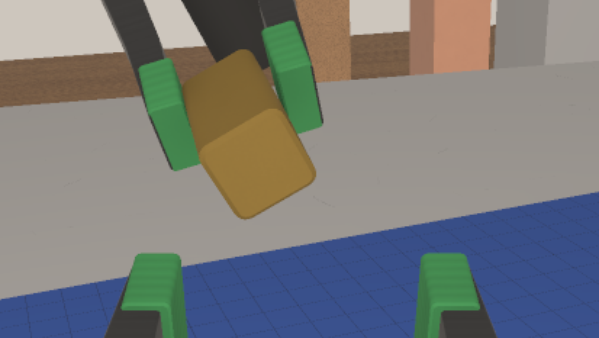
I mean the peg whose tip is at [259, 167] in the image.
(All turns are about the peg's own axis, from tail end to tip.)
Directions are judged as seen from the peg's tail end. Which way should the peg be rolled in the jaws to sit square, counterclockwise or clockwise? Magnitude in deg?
counterclockwise, 14°
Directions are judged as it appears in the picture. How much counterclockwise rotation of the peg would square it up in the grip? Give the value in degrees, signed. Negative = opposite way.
-14
